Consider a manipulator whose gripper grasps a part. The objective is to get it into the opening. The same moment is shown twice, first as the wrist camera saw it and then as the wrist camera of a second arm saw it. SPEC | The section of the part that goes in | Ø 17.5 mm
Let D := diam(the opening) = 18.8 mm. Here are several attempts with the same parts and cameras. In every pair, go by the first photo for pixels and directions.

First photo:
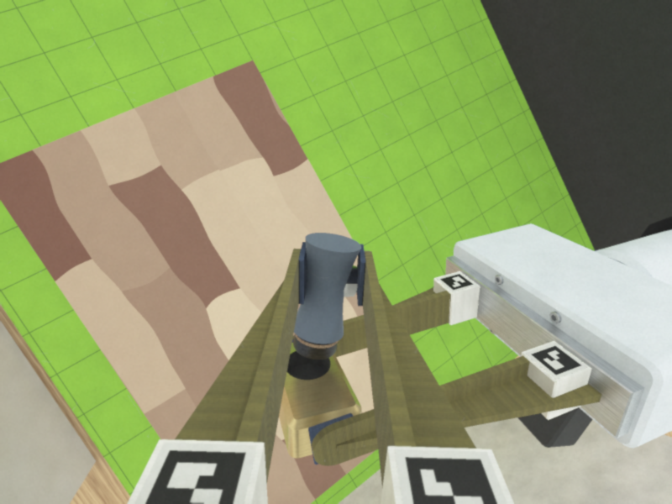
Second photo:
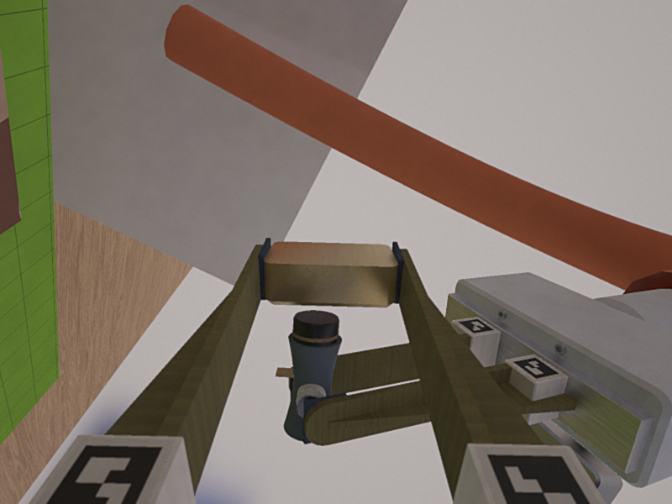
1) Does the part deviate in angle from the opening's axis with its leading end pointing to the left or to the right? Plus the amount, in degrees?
8° left
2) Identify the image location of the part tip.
[314, 346]
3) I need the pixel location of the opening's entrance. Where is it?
[307, 363]

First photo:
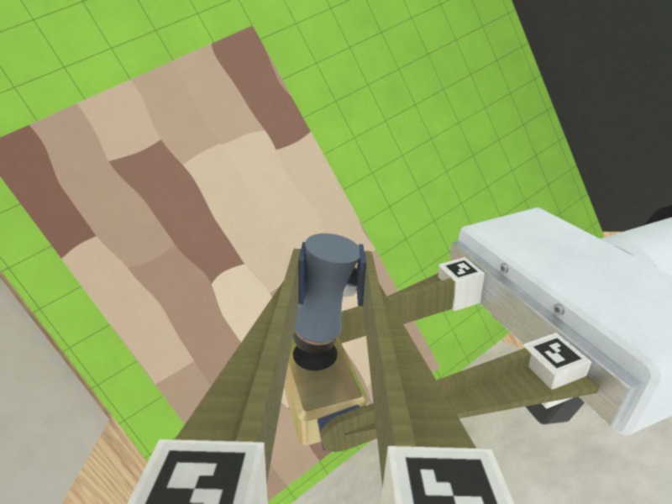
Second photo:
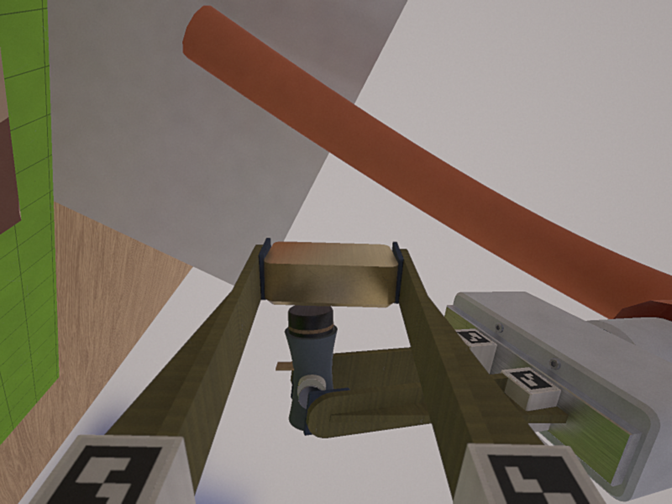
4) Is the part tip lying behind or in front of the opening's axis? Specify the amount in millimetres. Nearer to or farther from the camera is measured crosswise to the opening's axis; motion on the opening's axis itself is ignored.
1.5 mm behind
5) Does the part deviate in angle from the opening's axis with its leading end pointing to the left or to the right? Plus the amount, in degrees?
9° left
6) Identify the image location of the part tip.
[313, 339]
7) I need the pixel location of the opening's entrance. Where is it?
[315, 353]

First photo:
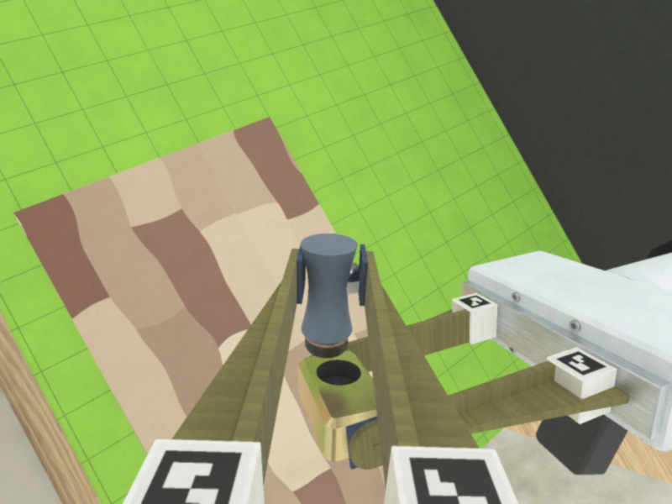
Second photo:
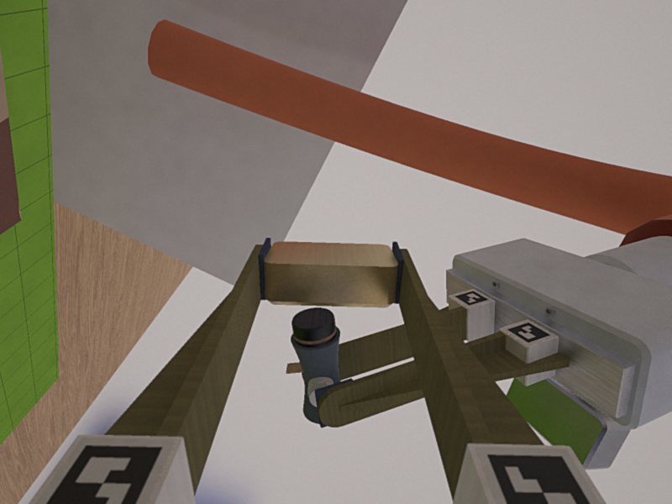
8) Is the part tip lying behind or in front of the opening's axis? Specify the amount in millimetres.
0.9 mm in front
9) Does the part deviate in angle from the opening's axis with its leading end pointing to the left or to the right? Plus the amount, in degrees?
0°
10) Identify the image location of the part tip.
[326, 344]
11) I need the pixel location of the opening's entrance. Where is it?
[338, 371]

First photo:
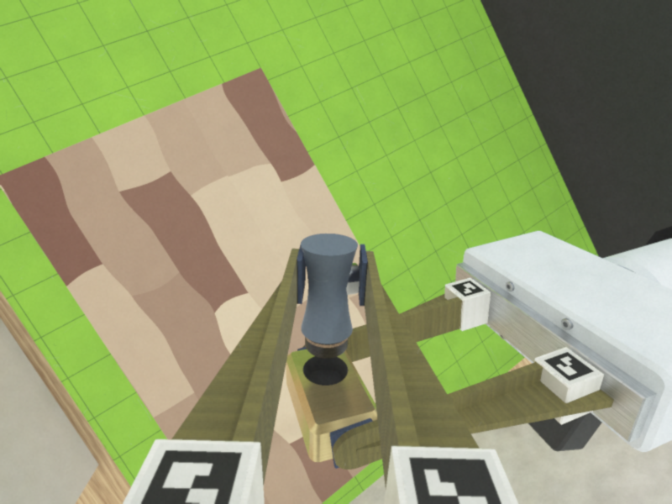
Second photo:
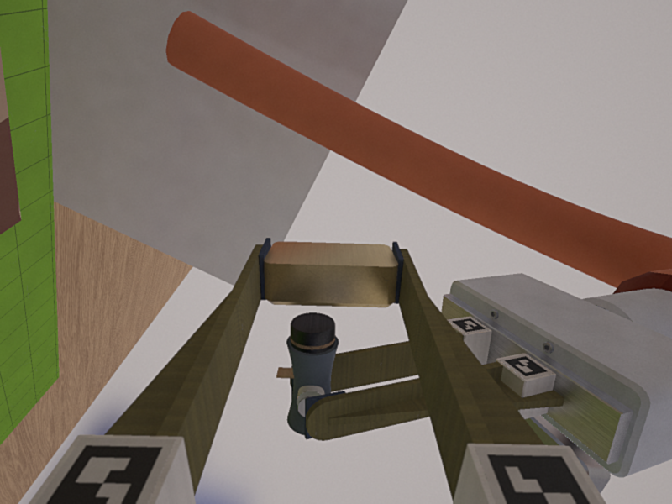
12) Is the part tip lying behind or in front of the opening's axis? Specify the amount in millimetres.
0.6 mm behind
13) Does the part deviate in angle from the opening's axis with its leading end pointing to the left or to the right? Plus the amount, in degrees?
0°
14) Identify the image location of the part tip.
[326, 344]
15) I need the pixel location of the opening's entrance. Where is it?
[325, 369]

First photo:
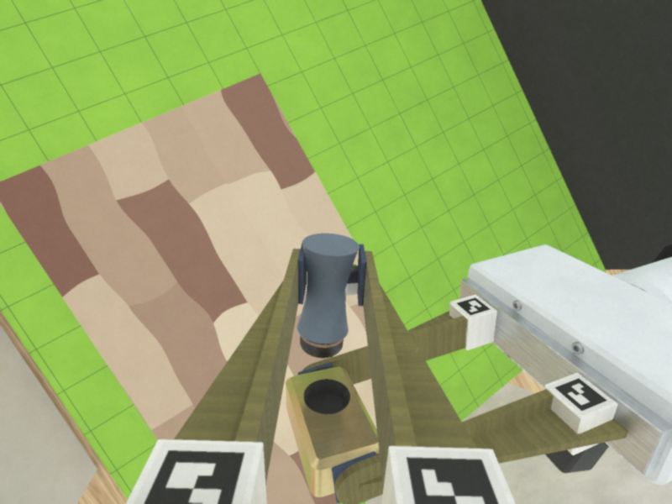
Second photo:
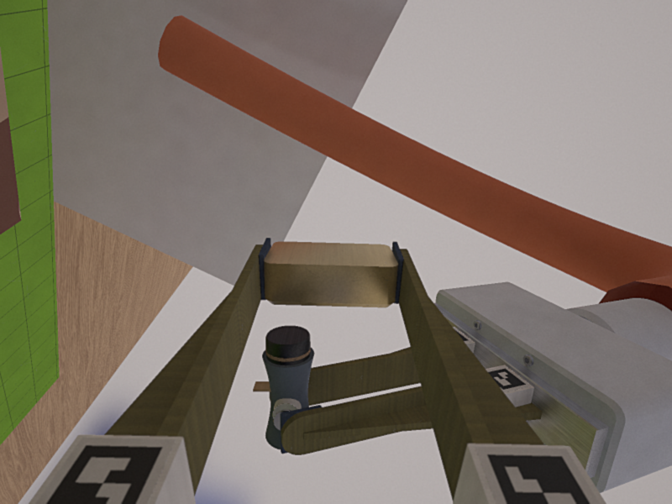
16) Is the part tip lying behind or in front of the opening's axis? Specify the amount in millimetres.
9.8 mm behind
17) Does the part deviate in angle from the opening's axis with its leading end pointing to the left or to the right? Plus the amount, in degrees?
3° left
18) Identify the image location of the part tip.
[321, 344]
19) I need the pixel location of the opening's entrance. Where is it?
[326, 395]

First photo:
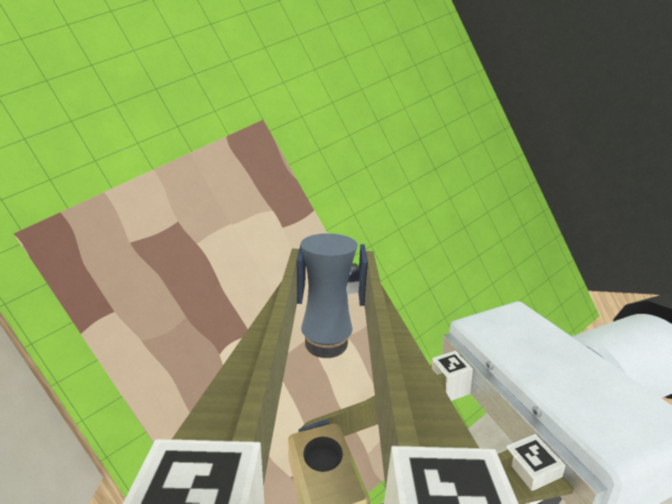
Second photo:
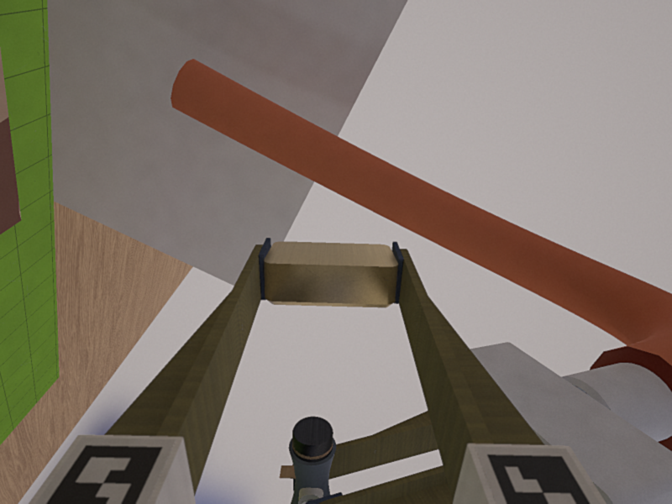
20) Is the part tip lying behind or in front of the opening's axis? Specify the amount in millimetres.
0.0 mm
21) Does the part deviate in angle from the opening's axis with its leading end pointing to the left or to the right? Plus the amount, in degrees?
0°
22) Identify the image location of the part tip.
[326, 344]
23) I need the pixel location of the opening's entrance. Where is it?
[323, 453]
